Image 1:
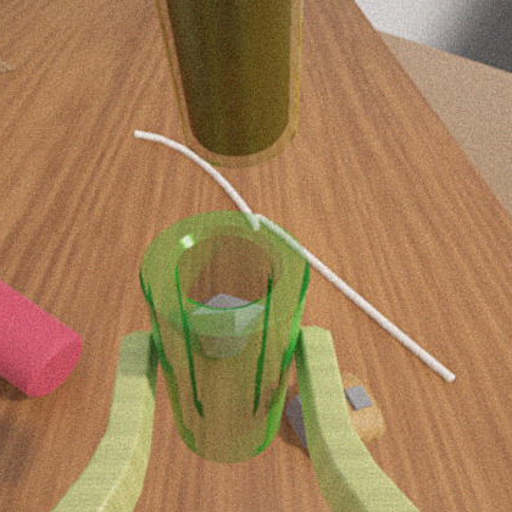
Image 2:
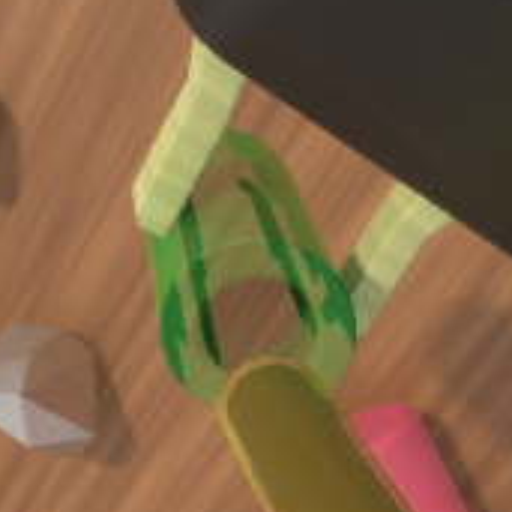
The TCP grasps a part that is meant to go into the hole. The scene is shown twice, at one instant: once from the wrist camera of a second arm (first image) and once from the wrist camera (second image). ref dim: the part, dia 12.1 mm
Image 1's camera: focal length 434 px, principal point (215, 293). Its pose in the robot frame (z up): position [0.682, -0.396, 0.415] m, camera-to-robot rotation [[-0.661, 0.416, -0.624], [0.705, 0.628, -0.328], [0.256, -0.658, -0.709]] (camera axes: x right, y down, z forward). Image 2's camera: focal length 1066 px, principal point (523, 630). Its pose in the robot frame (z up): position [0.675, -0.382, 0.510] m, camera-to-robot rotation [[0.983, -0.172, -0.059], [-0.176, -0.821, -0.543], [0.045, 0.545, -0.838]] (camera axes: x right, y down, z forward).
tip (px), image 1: (240, 134)
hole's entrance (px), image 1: (224, 264)
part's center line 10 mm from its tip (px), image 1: (232, 37)
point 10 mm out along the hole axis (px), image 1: (223, 209)
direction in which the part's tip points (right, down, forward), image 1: [0.12, 0.56, 0.82]
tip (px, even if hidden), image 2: (269, 401)
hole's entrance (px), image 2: (261, 335)
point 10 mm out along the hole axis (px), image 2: (272, 369)
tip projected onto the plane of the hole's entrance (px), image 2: (248, 326)
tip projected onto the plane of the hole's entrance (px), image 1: (238, 264)

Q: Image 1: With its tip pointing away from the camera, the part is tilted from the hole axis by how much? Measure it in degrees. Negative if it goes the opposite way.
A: +6

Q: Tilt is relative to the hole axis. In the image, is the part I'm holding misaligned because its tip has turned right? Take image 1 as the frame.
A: Yes

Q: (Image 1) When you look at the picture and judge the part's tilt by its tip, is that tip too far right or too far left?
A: The tip is too far right.

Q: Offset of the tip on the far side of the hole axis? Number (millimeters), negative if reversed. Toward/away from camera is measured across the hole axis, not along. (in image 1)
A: -0.1

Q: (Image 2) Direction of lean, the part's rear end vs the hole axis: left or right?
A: right

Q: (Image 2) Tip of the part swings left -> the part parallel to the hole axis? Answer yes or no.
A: no
